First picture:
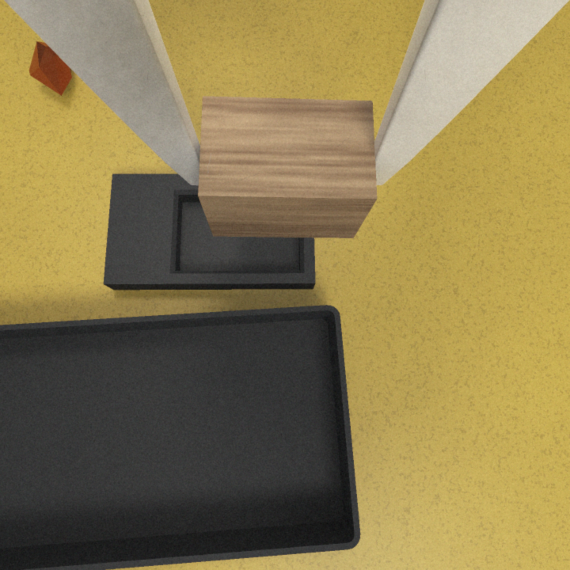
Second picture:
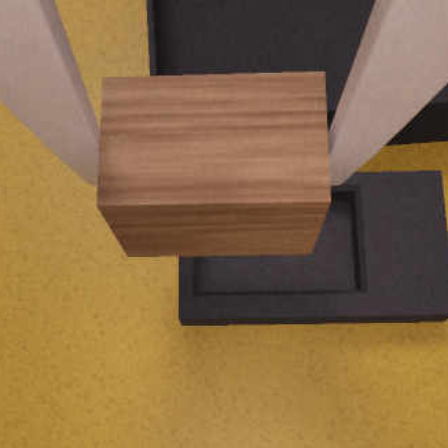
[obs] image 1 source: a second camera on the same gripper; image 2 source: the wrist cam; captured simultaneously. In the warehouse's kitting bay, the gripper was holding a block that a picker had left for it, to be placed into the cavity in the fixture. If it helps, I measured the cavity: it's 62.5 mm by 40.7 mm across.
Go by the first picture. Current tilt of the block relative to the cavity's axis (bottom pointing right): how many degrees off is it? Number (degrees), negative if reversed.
-1
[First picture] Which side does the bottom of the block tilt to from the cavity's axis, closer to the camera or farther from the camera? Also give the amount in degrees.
0°
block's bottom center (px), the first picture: (283, 196)
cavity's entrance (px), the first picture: (238, 230)
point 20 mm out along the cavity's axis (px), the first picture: (234, 215)
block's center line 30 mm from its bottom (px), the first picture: (287, 161)
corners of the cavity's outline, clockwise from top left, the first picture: (177, 193), (299, 193), (300, 269), (174, 269)
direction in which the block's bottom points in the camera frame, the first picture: [-0.04, 0.21, 0.98]
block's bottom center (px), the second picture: (218, 202)
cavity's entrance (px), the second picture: (278, 239)
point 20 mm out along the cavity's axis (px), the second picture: (283, 219)
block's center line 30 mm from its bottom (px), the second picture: (214, 156)
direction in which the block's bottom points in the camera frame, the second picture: [0.04, 0.21, 0.98]
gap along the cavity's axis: 38.5 mm
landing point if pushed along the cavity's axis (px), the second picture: (220, 243)
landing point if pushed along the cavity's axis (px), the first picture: (282, 228)
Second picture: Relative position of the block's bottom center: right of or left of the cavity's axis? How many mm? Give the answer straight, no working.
left, 22.1 mm
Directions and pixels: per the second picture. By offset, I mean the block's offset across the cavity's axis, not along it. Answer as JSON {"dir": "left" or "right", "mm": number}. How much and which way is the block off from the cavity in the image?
{"dir": "left", "mm": 22.1}
